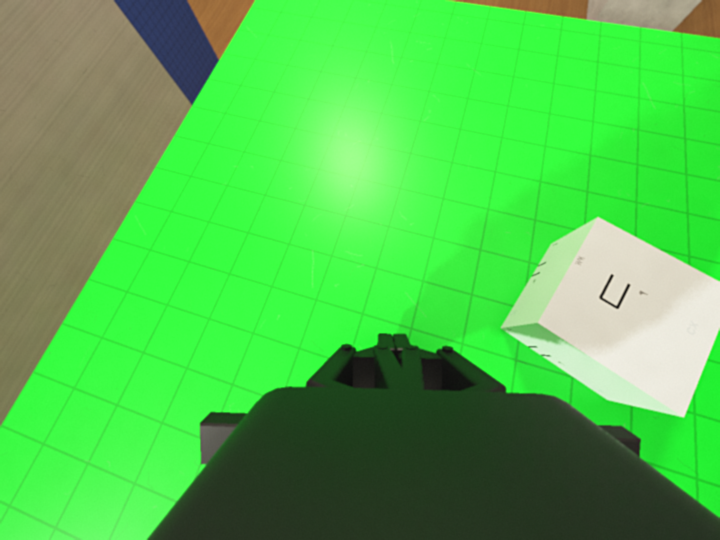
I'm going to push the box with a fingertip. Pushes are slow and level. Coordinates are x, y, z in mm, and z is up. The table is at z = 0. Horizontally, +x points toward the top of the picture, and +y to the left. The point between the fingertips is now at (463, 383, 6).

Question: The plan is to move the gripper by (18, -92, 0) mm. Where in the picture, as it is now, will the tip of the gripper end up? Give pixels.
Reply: (569, 317)

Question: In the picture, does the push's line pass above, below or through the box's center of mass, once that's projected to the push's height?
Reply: Through it

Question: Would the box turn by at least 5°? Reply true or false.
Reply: false
